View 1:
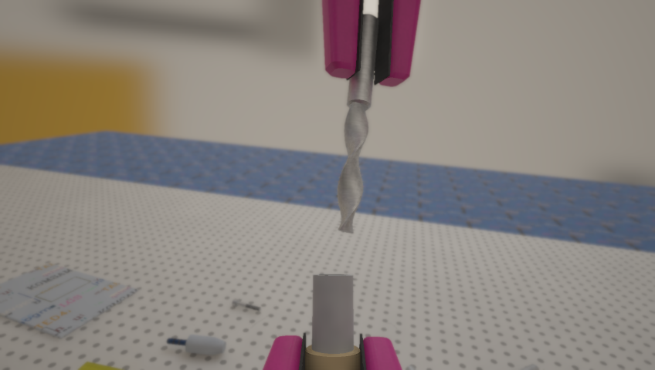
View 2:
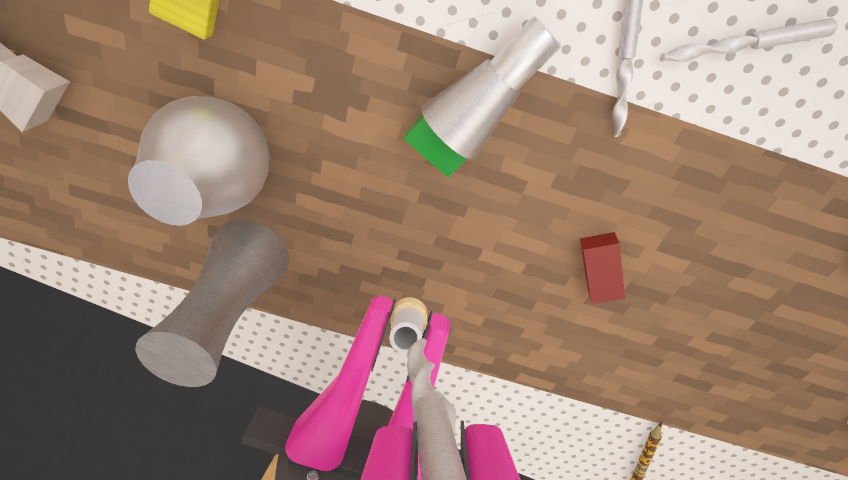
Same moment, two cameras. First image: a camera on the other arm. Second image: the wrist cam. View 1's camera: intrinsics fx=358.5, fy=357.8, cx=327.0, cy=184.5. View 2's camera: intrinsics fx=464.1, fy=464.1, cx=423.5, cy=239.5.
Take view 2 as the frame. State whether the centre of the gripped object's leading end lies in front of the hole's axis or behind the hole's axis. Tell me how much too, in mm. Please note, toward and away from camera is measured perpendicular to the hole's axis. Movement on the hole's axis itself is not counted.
in front, 1.6 mm
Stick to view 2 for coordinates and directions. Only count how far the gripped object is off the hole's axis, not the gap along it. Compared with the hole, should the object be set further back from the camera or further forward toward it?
Further back
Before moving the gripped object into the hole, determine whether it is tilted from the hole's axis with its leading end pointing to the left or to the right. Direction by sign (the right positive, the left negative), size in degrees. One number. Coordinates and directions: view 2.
-6.1
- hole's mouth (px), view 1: (333, 274)
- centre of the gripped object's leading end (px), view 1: (346, 231)
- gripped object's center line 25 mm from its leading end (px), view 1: (355, 139)
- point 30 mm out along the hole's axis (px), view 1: (333, 156)
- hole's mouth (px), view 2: (405, 338)
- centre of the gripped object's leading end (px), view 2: (416, 347)
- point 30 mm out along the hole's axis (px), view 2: (398, 381)
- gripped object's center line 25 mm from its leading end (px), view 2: (425, 388)
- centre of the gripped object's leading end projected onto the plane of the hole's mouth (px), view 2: (418, 334)
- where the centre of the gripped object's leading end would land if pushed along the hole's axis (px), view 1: (346, 274)
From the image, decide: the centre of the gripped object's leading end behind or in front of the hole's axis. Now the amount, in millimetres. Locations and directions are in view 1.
behind, 2.2 mm
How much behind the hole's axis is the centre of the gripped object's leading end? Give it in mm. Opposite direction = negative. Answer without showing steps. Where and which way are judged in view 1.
2.2
